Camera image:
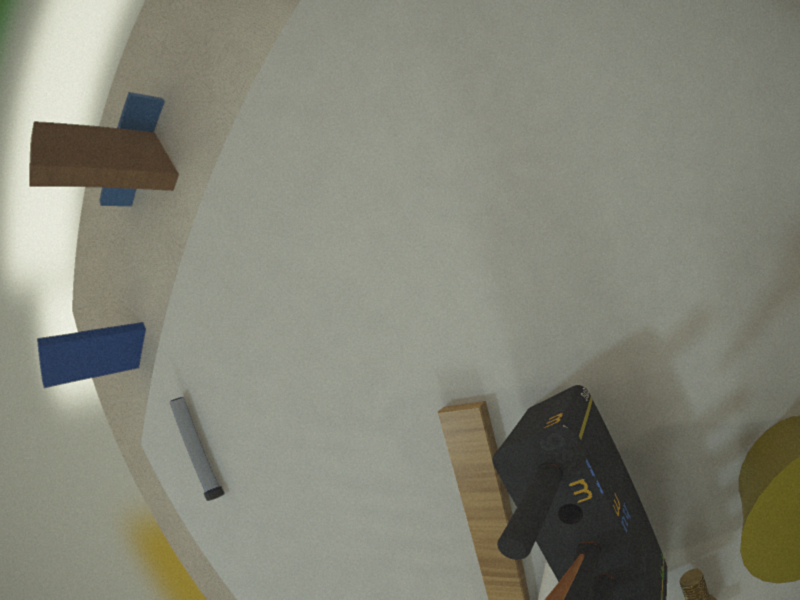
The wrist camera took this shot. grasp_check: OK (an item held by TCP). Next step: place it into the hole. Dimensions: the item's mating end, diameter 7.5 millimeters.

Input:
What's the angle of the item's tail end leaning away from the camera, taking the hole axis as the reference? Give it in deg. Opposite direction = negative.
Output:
1
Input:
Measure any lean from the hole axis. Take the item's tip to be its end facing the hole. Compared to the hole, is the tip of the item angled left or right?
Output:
Right.
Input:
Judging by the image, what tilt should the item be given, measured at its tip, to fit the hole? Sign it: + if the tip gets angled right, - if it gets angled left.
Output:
-10°
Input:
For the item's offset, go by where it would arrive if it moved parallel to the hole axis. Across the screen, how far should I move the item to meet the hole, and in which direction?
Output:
7.4 mm to the left
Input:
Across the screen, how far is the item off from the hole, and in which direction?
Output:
7.4 mm to the right
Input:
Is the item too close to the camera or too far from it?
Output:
Too close
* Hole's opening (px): (570, 514)
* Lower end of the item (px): (581, 555)
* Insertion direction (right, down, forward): [0.54, -0.10, 0.83]
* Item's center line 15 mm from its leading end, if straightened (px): (570, 592)
